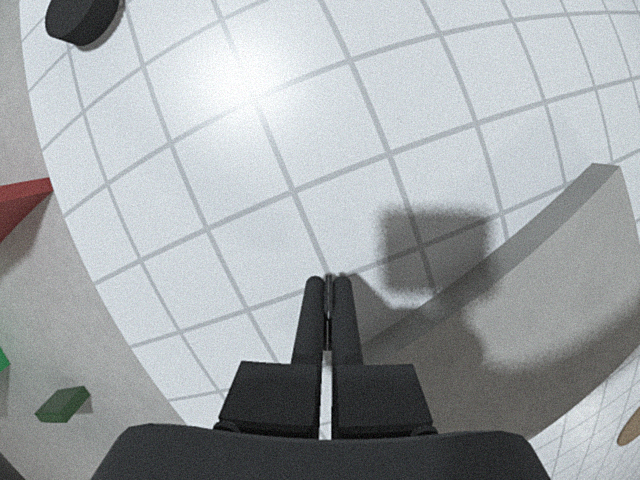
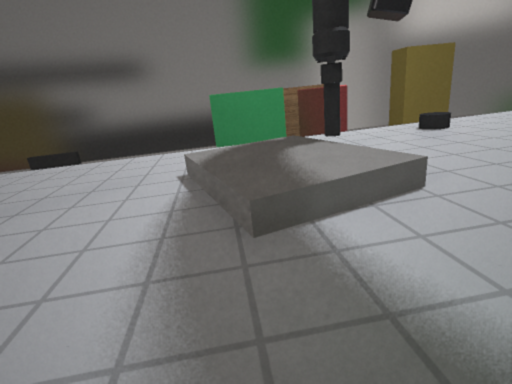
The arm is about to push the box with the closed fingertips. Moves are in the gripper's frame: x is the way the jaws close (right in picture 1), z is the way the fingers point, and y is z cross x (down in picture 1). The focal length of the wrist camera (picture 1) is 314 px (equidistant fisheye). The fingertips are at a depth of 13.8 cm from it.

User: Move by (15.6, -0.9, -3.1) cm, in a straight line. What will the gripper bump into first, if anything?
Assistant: Nothing

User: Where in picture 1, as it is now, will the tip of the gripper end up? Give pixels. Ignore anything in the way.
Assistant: (633, 291)

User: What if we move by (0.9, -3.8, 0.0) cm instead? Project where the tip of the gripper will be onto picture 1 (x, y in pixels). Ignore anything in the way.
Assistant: (352, 210)

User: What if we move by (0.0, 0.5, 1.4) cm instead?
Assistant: (328, 292)

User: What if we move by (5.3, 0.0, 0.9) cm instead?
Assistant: (436, 287)

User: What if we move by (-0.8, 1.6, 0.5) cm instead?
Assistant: (311, 320)
